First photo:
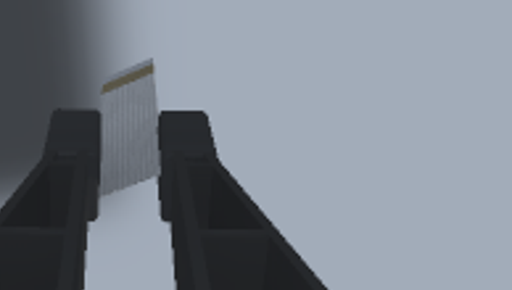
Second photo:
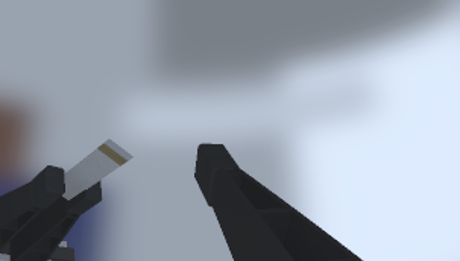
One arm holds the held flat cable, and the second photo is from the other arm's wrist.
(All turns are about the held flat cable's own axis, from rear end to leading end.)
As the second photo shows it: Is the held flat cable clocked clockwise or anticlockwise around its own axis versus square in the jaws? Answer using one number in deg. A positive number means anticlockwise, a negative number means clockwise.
-26
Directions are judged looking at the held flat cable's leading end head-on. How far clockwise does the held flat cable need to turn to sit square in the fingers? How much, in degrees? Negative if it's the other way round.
-26
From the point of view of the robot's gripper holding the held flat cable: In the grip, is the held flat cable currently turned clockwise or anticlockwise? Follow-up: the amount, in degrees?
26 degrees anticlockwise
